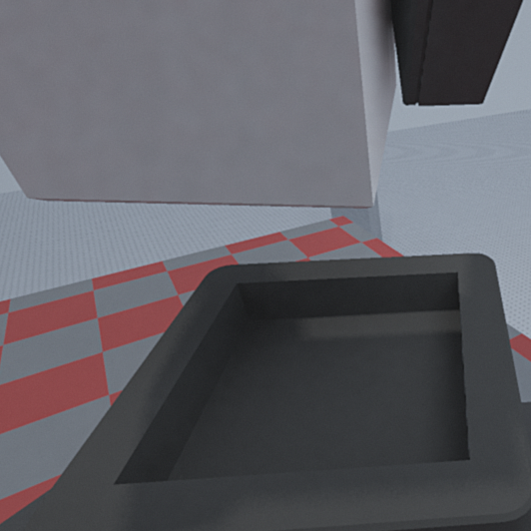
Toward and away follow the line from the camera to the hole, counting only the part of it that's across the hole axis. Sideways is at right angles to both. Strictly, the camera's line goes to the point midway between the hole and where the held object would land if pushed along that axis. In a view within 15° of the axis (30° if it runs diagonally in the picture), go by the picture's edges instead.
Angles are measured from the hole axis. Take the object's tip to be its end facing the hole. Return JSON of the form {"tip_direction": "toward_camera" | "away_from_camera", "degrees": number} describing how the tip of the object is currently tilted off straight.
{"tip_direction": "away_from_camera", "degrees": 10}
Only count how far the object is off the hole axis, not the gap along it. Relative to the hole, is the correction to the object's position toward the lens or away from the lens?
Toward the lens
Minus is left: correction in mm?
1.4 mm
